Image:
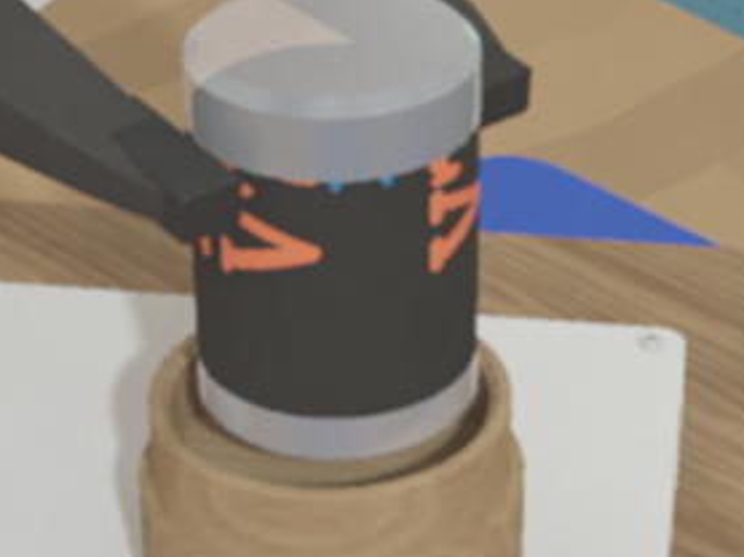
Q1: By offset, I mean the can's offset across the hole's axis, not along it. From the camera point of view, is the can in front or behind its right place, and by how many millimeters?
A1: In front, 2 mm
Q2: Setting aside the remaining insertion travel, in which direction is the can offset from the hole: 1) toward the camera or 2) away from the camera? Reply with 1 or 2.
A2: 1
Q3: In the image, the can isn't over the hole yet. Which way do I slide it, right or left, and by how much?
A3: Left, 1 mm
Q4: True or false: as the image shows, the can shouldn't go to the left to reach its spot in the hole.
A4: False
